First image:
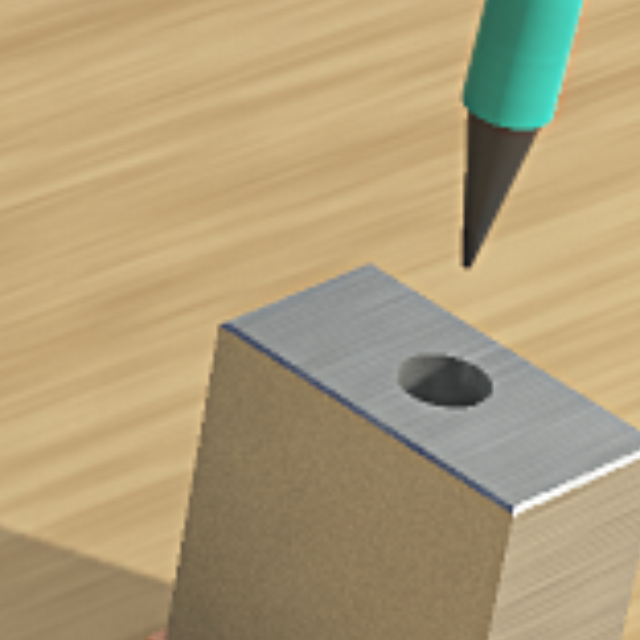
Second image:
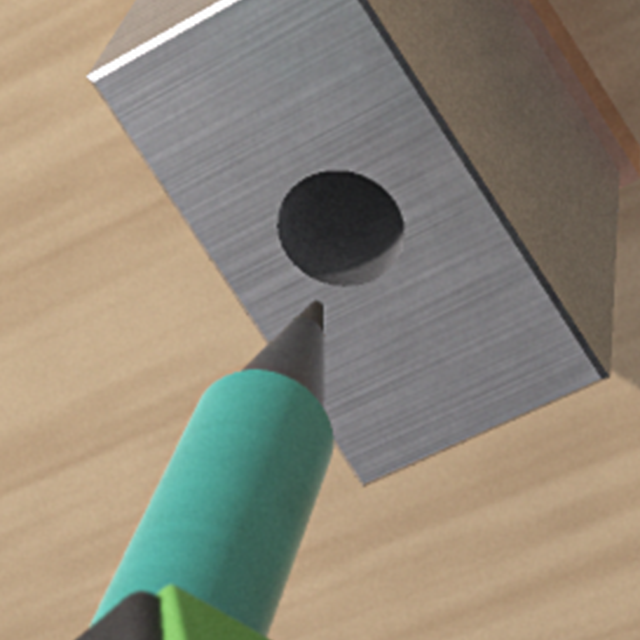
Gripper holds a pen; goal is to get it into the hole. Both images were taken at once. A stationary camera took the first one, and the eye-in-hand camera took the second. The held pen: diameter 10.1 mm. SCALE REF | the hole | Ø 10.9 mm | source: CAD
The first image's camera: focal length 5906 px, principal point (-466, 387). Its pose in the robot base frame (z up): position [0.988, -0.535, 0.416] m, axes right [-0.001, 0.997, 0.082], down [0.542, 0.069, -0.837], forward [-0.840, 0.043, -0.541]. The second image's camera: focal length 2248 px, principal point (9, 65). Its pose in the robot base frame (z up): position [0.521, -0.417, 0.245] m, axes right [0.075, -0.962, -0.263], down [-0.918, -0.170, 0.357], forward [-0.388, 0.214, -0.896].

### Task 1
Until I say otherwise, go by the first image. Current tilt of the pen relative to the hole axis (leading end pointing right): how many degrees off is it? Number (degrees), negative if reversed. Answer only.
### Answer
-3
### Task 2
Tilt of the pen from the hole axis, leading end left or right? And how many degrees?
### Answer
3 degrees left
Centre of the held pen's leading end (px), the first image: (466, 266)
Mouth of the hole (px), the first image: (443, 380)
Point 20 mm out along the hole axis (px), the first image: (473, 227)
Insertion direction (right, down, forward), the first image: [-0.08, 0.84, 0.54]
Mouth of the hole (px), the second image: (340, 228)
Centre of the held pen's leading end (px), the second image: (317, 306)
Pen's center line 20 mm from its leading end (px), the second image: (265, 428)
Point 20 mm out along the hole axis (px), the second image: (306, 338)
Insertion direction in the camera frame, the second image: [0.26, -0.36, 0.90]
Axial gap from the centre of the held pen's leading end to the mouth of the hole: 15.2 mm
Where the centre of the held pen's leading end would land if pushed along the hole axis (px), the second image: (341, 225)
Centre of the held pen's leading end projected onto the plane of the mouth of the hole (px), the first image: (443, 382)
